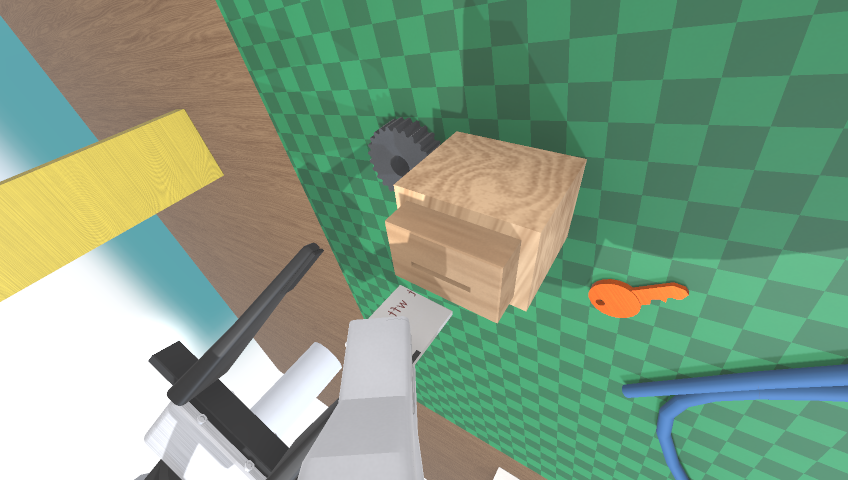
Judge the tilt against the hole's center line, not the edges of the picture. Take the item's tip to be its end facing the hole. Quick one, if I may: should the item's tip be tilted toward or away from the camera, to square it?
Toward

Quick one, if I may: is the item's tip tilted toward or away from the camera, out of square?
Away

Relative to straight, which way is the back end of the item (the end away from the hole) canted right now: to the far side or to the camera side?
Camera side

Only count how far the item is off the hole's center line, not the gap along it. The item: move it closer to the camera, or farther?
Closer
